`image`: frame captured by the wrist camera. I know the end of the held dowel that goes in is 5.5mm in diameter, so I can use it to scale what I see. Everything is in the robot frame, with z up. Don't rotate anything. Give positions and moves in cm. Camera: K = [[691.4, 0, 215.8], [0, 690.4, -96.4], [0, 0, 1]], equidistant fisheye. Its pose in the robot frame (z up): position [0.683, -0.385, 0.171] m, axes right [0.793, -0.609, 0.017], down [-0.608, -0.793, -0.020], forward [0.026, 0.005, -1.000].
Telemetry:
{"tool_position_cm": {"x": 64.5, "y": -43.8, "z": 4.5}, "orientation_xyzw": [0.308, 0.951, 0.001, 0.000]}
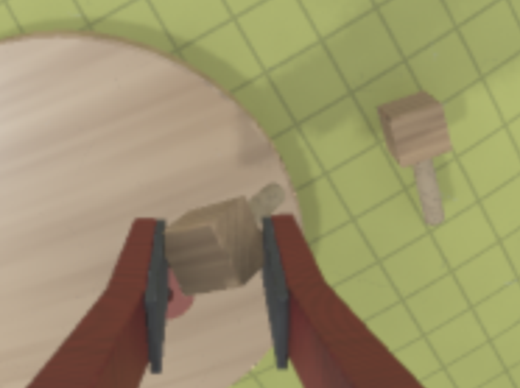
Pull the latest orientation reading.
[0.308, 0.951, 0.001, 0.000]

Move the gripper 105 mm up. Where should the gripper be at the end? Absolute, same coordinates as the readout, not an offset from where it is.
{"x": 64.5, "y": -43.8, "z": 15.0}
